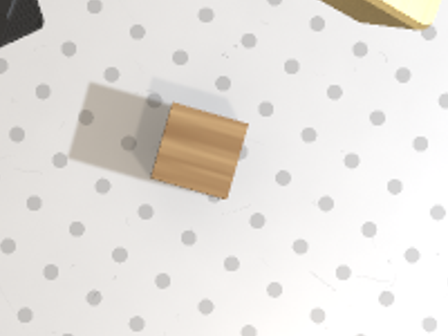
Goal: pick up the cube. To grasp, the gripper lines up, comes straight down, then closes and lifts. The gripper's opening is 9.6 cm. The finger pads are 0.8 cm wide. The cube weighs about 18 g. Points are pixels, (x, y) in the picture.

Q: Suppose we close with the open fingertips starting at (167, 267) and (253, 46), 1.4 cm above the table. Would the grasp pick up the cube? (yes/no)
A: yes
